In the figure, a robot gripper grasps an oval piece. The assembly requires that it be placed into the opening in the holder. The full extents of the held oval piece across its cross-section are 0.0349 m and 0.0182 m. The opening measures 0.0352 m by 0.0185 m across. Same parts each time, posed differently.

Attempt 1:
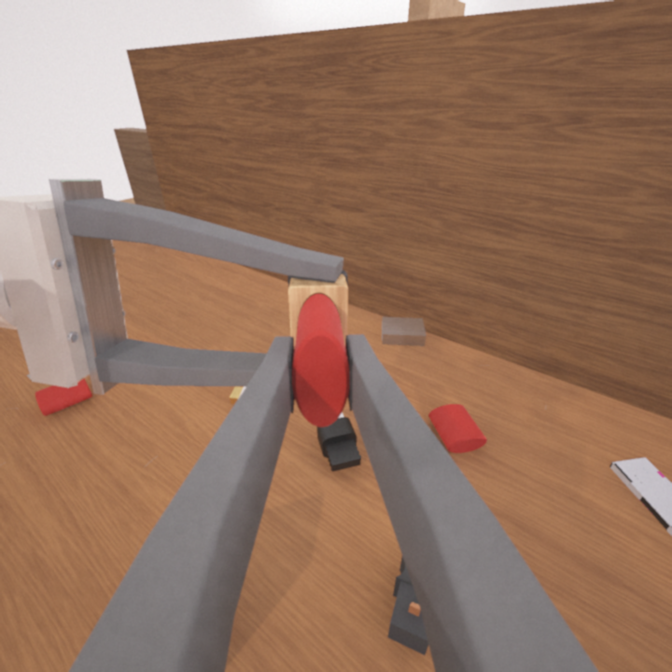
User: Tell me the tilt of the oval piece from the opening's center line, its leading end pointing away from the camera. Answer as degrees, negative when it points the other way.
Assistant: 0
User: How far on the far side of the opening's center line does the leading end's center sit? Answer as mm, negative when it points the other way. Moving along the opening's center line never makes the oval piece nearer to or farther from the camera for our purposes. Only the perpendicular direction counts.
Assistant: 0
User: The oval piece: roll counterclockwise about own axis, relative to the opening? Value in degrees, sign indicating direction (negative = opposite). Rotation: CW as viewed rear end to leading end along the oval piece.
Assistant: 0

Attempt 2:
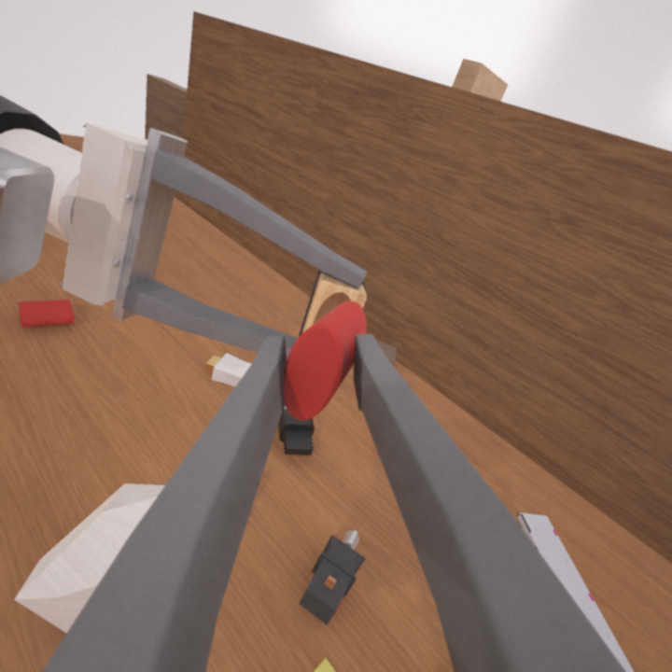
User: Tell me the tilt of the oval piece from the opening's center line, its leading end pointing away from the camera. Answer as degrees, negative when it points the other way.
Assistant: 7
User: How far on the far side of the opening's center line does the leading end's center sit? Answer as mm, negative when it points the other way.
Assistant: -5
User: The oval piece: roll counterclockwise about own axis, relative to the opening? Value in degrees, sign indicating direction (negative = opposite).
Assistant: 0

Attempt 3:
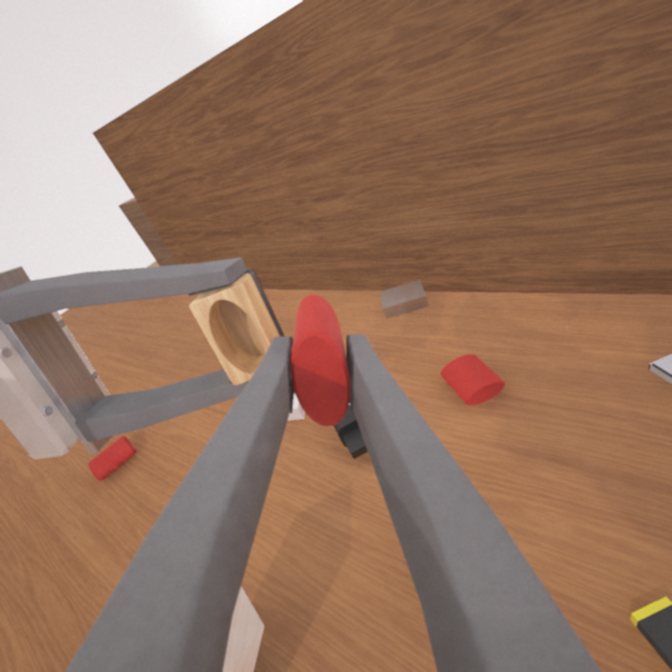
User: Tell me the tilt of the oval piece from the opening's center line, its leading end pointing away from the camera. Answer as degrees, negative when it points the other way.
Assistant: 0
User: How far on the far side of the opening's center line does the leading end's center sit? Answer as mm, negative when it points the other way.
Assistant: -10
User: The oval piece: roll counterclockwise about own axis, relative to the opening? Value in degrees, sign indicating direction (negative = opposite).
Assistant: -11

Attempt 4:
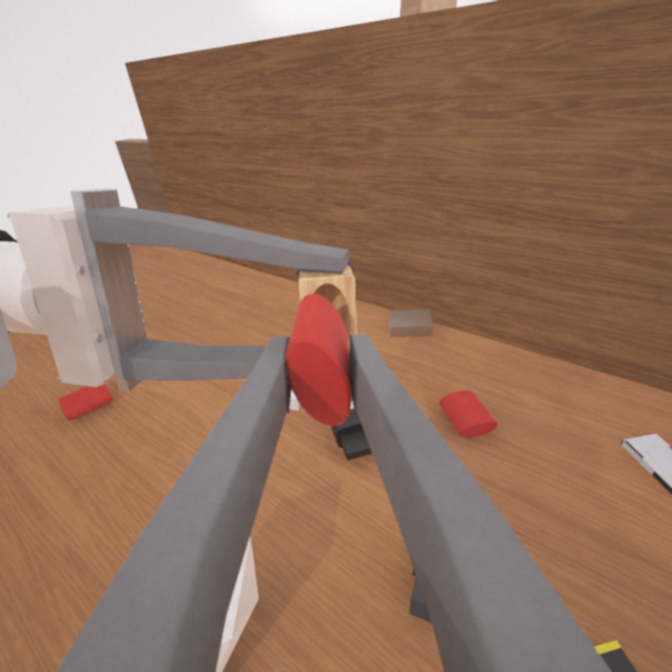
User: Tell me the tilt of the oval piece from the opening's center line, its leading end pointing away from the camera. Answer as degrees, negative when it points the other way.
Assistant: -3
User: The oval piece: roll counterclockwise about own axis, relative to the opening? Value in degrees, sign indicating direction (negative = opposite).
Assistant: 15

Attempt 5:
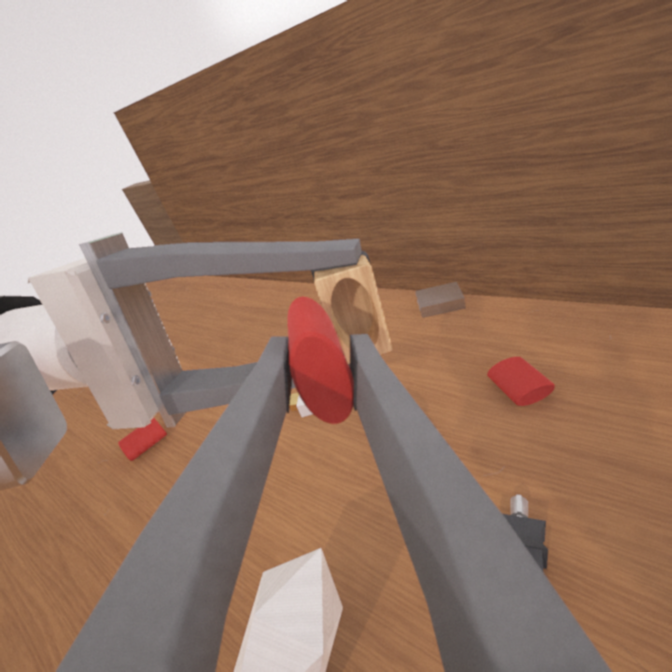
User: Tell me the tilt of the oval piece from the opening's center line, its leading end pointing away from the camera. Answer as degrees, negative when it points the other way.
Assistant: 0
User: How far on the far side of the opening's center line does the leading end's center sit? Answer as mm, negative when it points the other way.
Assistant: 4
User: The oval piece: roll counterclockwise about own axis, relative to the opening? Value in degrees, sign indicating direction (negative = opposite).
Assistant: 2

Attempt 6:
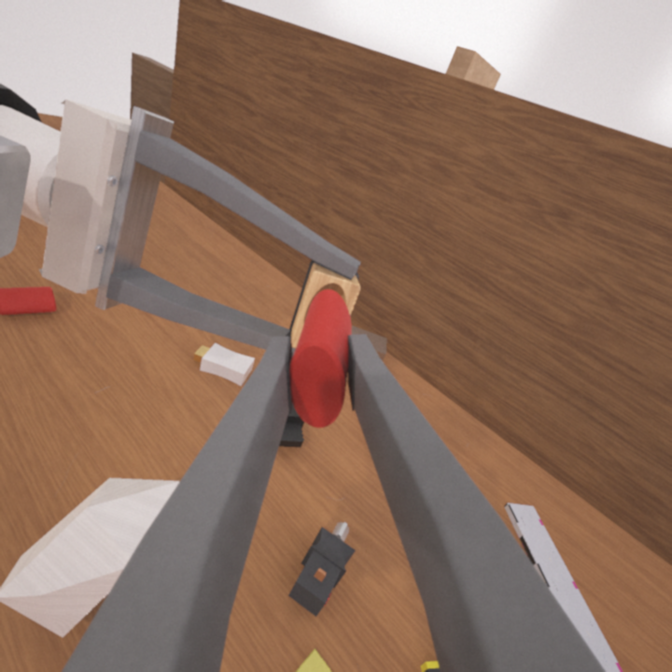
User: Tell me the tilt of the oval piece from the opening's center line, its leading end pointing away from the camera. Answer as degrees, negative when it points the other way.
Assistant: -6
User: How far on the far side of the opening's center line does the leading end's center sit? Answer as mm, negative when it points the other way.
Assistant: -6
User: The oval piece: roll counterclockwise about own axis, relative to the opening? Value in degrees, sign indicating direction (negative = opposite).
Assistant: 19

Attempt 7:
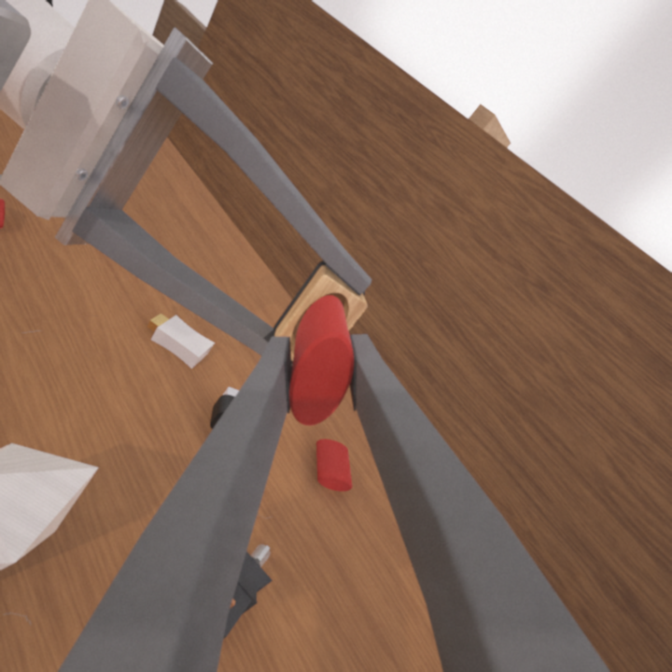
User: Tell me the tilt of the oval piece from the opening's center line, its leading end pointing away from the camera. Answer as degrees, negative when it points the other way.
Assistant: 0
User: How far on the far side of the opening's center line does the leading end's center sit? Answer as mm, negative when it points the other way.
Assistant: 0
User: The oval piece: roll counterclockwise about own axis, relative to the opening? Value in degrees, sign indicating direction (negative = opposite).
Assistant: 17

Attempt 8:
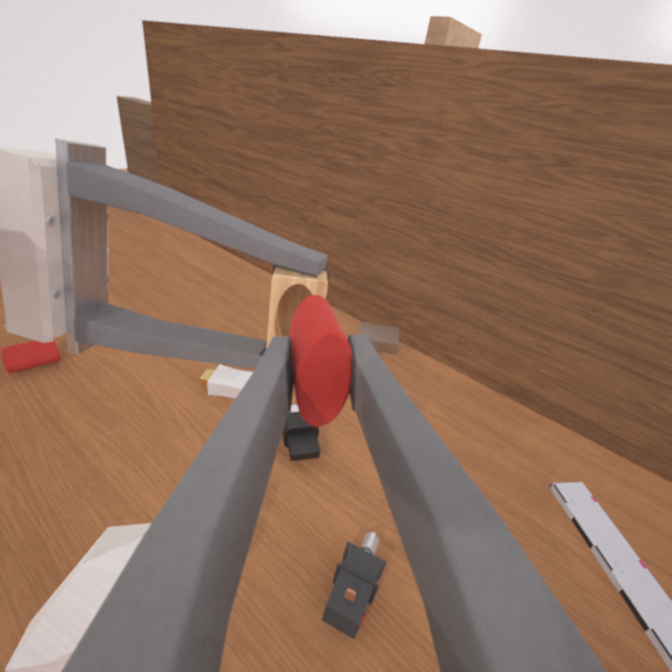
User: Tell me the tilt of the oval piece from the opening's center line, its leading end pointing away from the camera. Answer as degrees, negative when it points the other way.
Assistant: 1
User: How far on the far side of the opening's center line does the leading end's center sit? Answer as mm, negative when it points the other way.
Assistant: 0
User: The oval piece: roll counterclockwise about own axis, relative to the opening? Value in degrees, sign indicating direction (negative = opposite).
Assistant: 0
